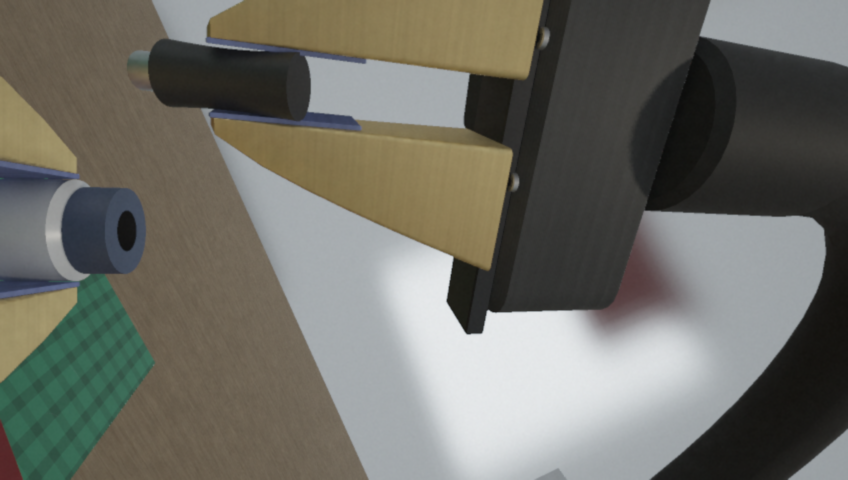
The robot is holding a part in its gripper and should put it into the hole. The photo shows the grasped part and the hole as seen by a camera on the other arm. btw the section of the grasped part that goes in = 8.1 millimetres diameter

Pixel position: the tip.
(140, 70)
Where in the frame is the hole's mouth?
(127, 230)
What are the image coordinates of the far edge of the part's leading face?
(152, 74)
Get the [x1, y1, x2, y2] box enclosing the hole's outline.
[117, 210, 136, 251]
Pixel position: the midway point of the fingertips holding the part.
(213, 76)
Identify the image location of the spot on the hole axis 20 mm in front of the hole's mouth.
(222, 231)
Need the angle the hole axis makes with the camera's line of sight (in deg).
67
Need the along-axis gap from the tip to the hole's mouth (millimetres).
4.4
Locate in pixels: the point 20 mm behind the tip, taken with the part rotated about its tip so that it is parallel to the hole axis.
(238, 77)
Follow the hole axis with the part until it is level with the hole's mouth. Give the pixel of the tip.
(117, 68)
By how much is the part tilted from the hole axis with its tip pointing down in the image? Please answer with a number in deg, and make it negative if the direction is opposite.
-4
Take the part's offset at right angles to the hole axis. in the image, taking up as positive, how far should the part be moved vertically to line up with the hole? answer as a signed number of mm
-34.6 mm
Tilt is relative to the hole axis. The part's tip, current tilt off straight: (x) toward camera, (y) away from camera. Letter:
y
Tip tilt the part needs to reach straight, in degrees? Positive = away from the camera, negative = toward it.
-15°
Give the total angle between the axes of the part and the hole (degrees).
16
